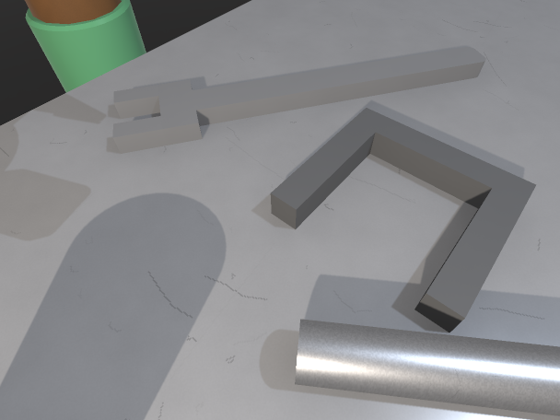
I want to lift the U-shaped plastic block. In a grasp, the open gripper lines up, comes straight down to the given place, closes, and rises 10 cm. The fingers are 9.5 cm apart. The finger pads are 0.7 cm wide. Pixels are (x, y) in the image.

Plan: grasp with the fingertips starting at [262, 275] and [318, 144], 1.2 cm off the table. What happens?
It slips out as the fingers close.
